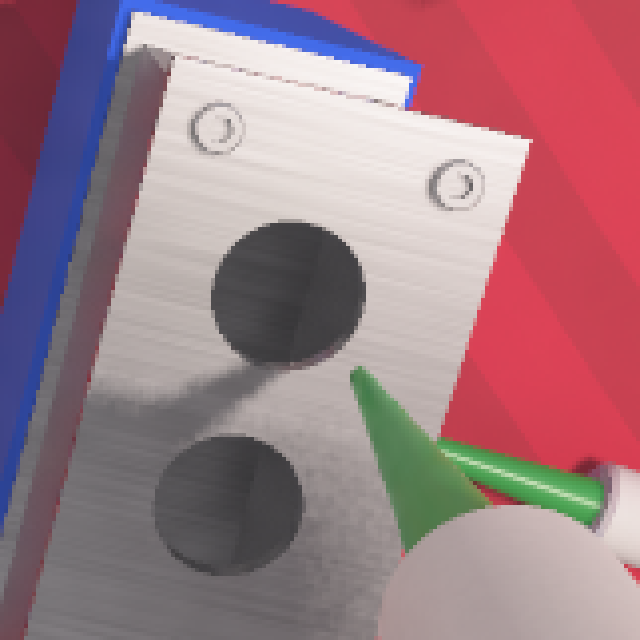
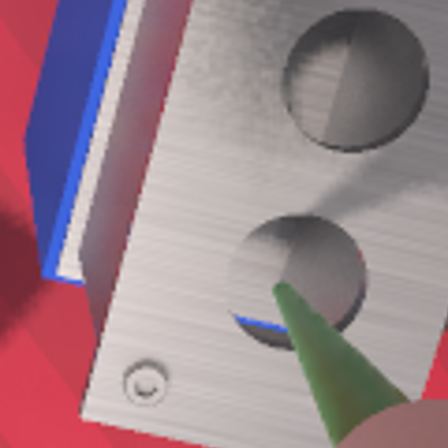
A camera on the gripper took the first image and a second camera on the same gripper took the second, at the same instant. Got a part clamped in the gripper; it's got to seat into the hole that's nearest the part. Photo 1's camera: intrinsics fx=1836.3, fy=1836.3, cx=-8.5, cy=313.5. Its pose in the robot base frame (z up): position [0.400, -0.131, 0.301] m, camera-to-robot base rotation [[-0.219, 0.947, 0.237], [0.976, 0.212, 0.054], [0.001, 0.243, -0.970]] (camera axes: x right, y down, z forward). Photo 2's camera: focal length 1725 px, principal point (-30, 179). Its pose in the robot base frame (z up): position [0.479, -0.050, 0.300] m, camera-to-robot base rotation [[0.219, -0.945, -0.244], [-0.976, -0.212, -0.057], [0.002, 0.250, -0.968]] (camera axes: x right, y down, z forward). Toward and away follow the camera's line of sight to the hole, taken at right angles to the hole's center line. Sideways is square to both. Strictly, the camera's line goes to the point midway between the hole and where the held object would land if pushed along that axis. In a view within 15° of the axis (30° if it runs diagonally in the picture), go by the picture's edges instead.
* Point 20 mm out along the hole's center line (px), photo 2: (336, 350)
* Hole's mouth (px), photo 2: (296, 282)

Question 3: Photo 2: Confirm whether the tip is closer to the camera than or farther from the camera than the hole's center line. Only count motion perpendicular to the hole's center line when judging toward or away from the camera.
Closer

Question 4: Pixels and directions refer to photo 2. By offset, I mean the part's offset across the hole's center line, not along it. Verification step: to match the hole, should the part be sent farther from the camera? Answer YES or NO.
YES

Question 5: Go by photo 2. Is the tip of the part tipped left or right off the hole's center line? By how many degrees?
Left, 2°
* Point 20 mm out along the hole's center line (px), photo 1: (325, 352)
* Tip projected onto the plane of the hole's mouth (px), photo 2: (257, 247)

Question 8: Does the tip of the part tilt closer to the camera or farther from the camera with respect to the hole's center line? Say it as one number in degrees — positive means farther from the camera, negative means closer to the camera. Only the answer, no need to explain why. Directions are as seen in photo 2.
1

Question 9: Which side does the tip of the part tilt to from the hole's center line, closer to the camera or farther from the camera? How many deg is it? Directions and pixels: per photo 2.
Farther, 1°
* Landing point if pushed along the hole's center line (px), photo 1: (330, 335)

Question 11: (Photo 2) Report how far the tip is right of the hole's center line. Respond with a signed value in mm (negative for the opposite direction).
-2

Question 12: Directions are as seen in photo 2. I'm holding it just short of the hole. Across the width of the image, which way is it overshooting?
To the left.
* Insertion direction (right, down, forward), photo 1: [0.00, -0.24, 0.97]
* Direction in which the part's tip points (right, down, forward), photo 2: [-0.02, -0.22, 0.97]
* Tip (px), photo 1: (358, 375)
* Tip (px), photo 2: (281, 290)
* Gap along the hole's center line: 14 mm
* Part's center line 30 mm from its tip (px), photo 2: (356, 402)
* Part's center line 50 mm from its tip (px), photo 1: (504, 621)
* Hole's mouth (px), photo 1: (288, 296)
